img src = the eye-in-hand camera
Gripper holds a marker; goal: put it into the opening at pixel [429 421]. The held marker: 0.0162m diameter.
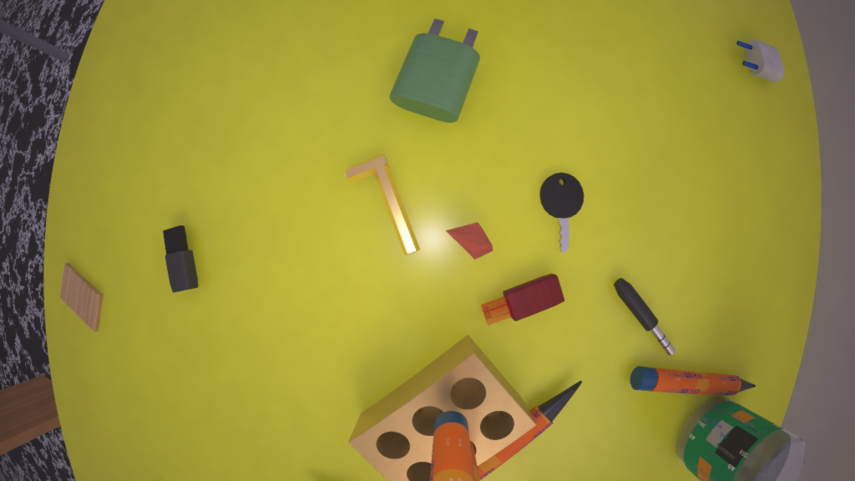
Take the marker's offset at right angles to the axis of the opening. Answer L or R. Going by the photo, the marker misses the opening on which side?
R
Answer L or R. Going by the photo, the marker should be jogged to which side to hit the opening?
L
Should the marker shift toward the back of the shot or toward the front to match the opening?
Toward the back
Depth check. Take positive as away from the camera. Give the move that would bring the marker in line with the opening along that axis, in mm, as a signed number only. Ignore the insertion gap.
+6.0
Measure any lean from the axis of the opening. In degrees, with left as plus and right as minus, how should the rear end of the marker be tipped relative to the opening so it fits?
-1.6°
